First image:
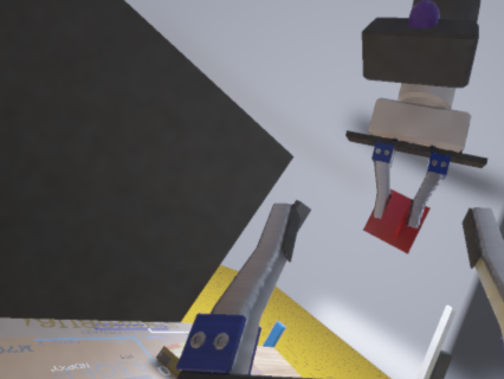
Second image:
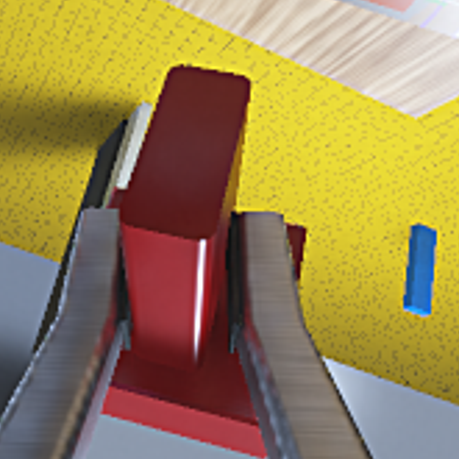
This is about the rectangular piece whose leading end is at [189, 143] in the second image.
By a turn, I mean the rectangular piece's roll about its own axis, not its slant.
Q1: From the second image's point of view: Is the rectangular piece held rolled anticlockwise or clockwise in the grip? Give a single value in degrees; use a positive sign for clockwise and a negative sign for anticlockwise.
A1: 13

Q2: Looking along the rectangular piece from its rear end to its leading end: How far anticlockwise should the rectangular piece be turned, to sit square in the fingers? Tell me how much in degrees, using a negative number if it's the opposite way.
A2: -13

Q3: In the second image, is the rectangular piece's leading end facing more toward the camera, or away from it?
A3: toward

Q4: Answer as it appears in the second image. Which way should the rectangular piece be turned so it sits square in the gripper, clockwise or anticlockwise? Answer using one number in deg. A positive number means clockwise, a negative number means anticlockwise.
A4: -13
